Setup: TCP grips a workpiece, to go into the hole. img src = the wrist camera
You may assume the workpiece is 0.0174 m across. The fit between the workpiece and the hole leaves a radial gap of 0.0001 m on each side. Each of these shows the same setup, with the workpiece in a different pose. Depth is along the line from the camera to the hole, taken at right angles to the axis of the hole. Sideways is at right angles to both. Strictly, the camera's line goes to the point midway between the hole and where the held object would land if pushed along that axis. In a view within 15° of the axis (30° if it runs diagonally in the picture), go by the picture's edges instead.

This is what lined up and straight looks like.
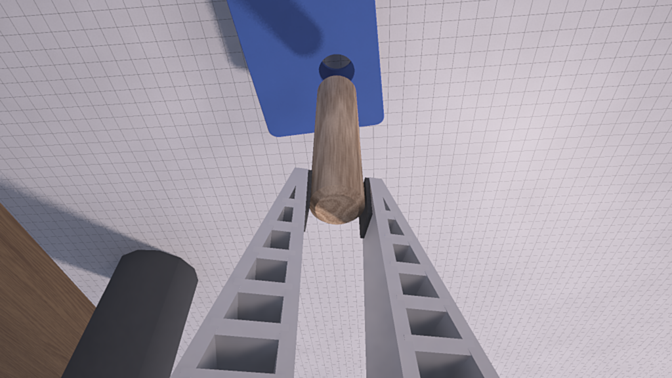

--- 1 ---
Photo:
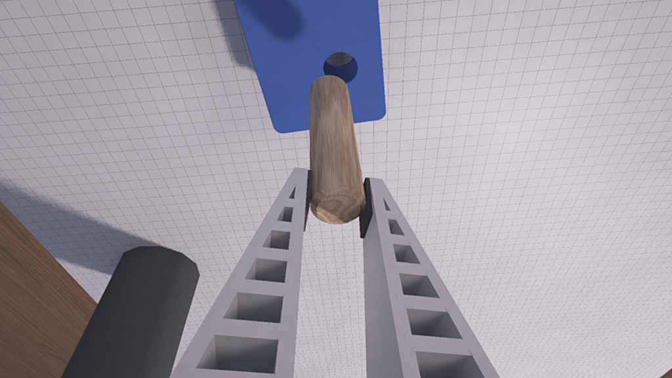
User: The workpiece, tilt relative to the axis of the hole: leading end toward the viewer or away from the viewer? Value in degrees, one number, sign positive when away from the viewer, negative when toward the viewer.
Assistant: 1

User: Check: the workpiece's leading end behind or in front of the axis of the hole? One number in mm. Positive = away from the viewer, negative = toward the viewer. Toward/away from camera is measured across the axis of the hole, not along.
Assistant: -2.6

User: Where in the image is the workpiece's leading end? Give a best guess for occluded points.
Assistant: [328, 91]

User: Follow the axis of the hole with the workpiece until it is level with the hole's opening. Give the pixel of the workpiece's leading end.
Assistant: [327, 64]

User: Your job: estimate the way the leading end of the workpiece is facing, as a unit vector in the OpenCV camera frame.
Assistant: [-0.05, -0.66, 0.75]

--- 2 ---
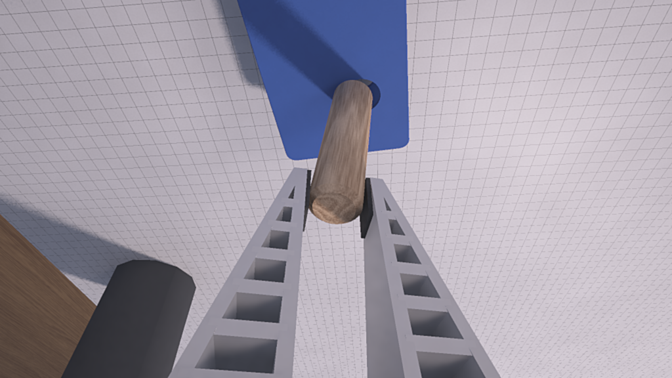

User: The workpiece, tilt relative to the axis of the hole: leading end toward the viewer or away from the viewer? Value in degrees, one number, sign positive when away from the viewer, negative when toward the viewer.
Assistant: 6

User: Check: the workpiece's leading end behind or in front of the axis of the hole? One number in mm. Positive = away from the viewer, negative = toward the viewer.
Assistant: -1.3

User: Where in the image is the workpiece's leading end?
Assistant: [353, 96]

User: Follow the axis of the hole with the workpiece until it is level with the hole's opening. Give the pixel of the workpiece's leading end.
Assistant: [353, 94]

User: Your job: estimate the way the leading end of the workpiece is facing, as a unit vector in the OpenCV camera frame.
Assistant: [0.11, -0.63, 0.76]

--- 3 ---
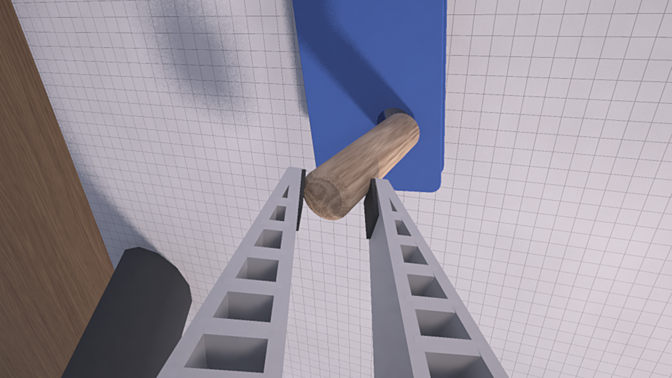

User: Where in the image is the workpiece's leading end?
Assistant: [402, 130]

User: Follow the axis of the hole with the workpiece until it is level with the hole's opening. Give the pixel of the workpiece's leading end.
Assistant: [402, 129]

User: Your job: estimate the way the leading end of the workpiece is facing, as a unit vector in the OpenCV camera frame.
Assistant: [0.47, -0.38, 0.80]

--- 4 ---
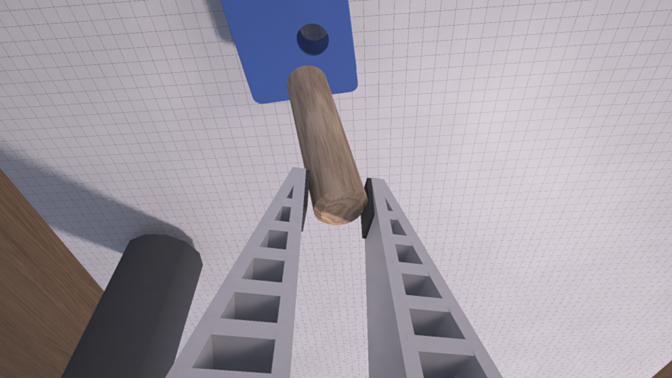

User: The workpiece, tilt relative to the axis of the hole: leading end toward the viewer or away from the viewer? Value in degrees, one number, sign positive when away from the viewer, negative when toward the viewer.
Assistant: -4

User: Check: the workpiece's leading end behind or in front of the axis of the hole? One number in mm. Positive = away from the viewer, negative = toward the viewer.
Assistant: -2.0

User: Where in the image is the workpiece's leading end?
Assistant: [306, 81]

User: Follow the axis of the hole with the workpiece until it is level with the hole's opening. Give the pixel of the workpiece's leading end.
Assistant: [311, 36]

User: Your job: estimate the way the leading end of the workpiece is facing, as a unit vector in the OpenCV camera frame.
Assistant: [-0.20, -0.72, 0.67]

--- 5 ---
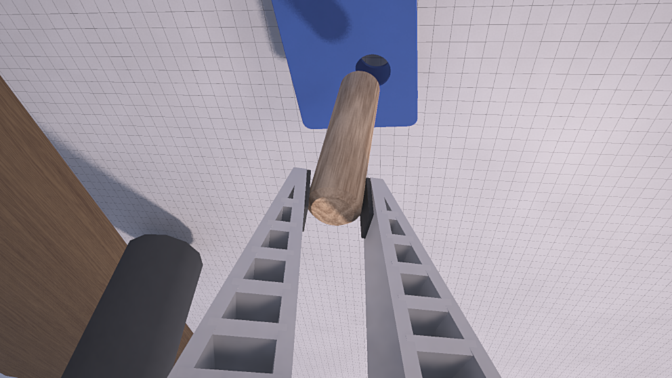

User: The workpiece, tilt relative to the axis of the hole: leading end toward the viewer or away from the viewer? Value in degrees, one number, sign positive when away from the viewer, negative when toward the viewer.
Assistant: 0

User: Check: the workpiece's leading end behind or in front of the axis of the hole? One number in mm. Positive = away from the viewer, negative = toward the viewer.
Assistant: -3.7

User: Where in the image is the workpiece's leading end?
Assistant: [360, 86]

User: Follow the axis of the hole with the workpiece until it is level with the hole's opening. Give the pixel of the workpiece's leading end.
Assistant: [365, 62]

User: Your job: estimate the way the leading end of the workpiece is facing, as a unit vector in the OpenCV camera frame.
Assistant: [0.16, -0.69, 0.70]
